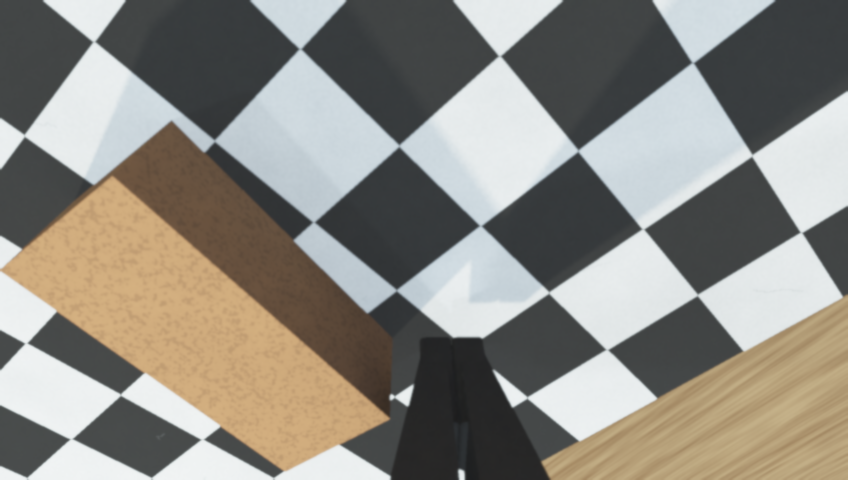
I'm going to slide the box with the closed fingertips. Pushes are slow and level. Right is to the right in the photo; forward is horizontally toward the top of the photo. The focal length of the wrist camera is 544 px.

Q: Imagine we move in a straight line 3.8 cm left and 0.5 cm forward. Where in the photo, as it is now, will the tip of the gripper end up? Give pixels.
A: [303, 348]

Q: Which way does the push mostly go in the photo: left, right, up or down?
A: left

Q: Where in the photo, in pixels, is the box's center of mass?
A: [233, 310]

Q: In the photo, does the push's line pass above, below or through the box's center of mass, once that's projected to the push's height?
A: Below it

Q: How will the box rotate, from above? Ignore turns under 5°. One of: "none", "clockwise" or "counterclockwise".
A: clockwise
